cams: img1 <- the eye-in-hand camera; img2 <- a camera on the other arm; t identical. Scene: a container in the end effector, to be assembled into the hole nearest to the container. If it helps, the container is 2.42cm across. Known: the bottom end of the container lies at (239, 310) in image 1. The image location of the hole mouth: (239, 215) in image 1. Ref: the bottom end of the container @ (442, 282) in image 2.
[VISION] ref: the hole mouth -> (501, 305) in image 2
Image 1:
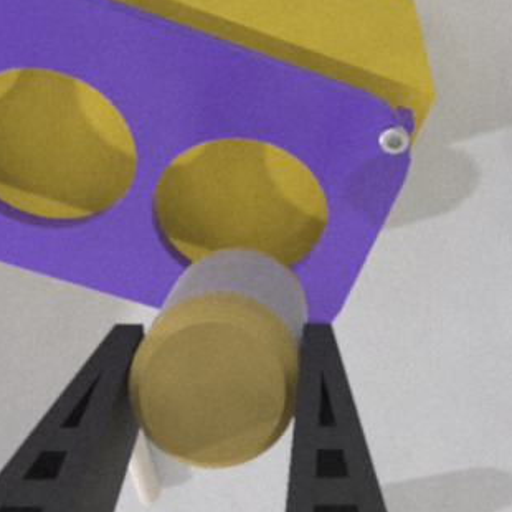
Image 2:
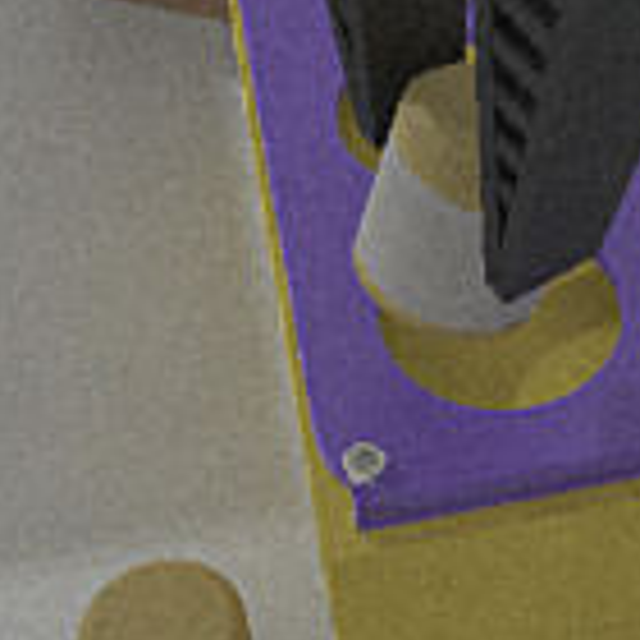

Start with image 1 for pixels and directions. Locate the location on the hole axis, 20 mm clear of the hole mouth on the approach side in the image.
(221, 288)

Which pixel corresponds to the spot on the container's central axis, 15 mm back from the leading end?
(226, 350)

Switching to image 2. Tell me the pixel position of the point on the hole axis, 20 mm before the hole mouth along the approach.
(502, 210)

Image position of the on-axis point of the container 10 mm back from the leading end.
(464, 224)

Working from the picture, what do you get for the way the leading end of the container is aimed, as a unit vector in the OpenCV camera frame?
[-0.32, 0.74, 0.59]

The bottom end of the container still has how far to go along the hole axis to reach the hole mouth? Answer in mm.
14 mm

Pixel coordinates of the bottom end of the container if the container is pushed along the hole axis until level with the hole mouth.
(444, 347)

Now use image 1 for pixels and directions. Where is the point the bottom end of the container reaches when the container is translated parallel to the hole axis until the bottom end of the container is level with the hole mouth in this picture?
(250, 258)

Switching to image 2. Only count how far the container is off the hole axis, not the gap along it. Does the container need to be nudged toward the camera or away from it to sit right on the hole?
Away from it

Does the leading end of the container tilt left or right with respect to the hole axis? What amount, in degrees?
16° left

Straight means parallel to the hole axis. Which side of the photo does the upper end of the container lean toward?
The right.

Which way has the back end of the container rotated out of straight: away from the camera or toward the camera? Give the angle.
Away from the camera, 9°

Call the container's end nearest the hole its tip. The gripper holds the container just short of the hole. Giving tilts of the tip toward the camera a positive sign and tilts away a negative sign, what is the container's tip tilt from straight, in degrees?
+9°
